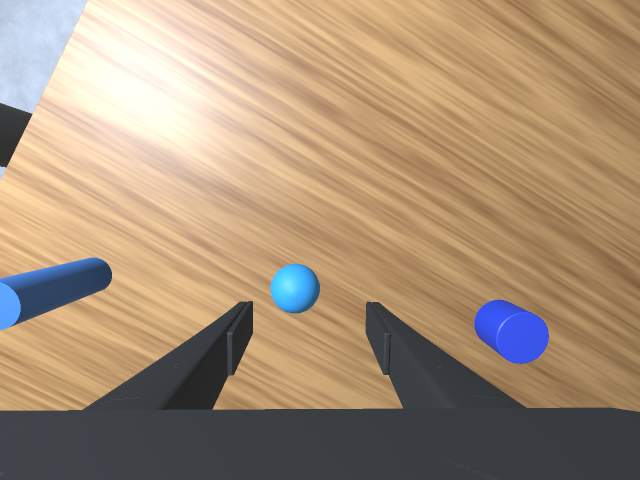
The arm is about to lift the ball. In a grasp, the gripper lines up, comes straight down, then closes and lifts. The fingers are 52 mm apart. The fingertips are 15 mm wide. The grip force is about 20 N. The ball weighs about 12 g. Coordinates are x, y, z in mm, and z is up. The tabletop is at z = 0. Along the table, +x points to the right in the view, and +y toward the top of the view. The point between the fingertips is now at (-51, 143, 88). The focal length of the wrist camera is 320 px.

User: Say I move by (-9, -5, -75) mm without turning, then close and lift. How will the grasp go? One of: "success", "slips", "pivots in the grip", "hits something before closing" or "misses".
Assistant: success
